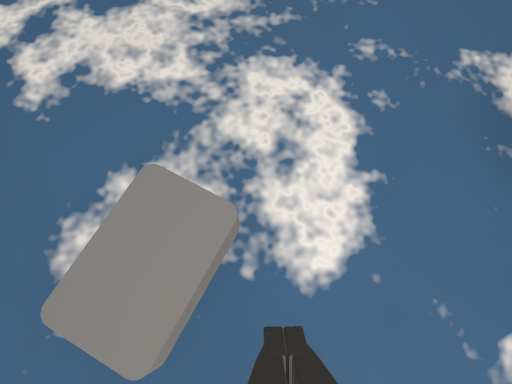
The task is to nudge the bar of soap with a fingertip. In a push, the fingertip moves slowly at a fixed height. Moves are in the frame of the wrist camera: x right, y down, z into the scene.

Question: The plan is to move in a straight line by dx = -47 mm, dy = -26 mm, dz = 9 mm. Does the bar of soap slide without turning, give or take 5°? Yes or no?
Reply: Yes
